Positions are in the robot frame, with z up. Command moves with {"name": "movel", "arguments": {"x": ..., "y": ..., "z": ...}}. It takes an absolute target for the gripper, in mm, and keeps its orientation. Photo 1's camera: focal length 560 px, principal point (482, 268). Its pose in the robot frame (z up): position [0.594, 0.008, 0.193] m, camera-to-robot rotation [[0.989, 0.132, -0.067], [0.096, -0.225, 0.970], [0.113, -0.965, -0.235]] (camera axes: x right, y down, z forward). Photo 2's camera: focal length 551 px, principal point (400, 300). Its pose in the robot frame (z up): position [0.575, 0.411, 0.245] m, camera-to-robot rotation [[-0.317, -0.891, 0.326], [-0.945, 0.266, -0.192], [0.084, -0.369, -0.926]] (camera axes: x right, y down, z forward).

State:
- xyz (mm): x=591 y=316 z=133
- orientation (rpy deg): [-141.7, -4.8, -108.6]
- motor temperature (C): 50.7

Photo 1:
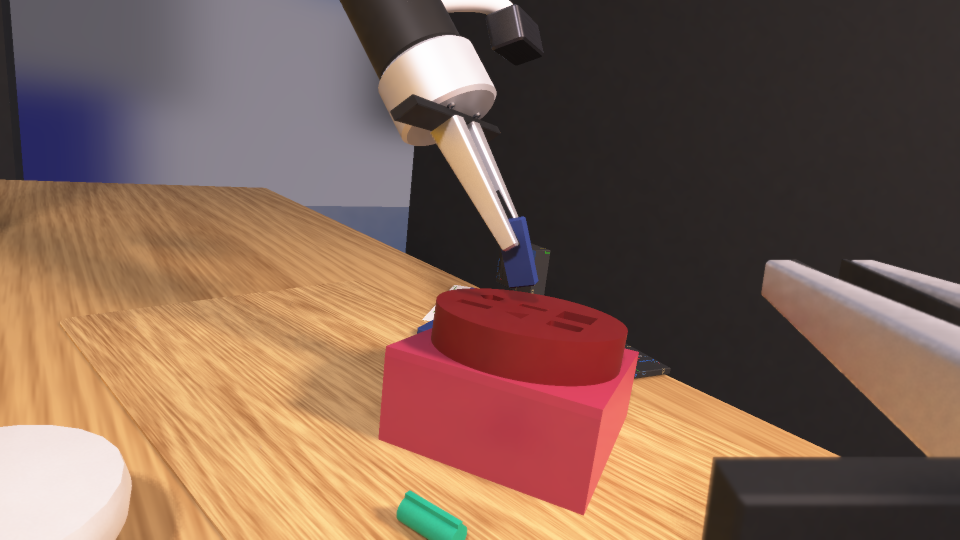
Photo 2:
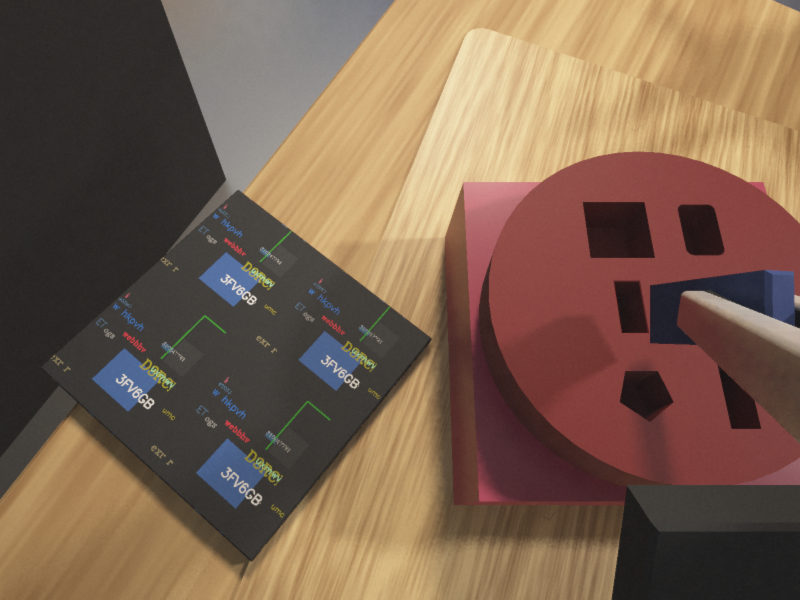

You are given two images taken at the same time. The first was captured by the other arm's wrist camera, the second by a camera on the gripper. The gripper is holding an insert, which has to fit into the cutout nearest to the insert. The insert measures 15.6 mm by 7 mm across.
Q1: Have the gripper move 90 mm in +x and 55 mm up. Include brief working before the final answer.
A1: Now at x=591 y=316 z=133
Move by x=90 y=0 z=55
x: 591 + 90 = 681
y: 316 + 0 = 316
z: 133 + 55 = 188
Answer: {"name": "movel", "arguments": {"x": 681, "y": 316, "z": 188}}

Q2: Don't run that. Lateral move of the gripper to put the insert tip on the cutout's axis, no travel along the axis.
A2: {"name": "movel", "arguments": {"x": 598, "y": 316, "z": 133}}

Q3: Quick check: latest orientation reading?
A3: [-141.7, -4.8, -108.6]
